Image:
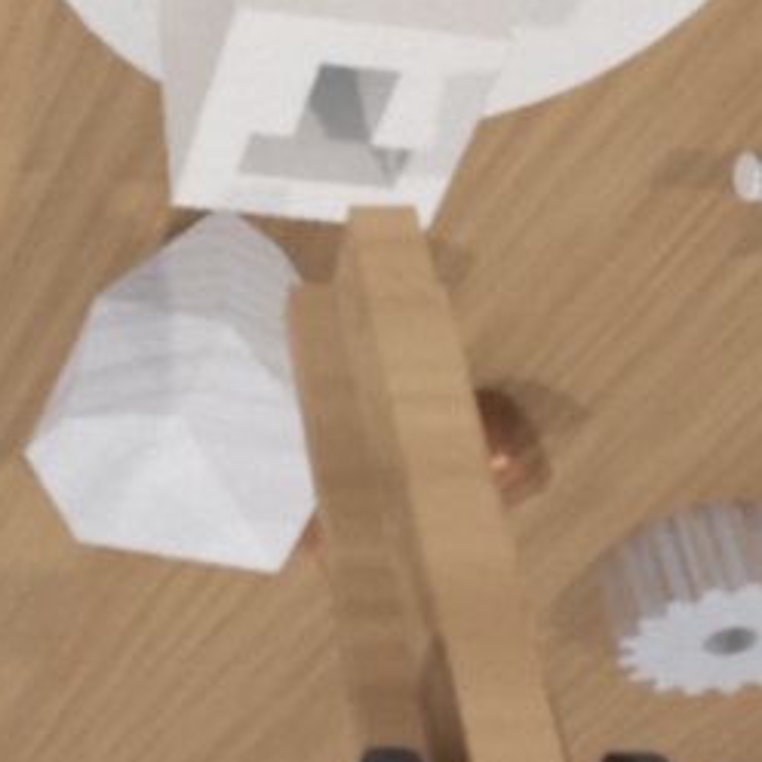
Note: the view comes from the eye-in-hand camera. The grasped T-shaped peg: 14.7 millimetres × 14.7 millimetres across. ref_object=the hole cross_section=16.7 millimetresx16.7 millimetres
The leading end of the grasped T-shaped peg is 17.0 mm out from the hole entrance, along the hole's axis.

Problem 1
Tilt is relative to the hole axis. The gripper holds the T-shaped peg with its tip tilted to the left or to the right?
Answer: The tip is tilted to the left.

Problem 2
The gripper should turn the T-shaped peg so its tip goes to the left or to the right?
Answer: So the tip goes to the right.

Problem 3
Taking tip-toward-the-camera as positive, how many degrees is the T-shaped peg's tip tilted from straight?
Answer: -3 degrees

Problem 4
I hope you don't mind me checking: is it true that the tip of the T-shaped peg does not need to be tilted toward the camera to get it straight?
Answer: No

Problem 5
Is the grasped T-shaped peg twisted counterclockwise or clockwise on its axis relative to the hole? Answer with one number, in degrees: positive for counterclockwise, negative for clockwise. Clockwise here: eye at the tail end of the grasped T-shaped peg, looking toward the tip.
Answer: +8

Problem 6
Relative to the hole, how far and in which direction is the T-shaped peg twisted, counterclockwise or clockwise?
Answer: It's twisted 8° counterclockwise.

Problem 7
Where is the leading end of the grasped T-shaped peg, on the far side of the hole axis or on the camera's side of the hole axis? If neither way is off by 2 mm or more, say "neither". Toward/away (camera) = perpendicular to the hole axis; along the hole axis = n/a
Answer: neither

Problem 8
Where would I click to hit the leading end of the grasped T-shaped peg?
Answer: (370, 258)

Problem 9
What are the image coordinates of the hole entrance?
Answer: (338, 129)

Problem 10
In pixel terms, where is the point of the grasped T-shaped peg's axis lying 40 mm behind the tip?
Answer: (461, 656)

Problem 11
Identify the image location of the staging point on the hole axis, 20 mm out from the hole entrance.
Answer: (367, 288)

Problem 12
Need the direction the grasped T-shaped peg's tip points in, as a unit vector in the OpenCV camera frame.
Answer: [-0.06, -0.62, 0.78]

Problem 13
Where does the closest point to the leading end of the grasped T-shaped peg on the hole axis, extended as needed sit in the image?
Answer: (363, 262)

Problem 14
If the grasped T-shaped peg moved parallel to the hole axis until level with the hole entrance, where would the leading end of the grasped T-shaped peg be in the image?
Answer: (344, 125)
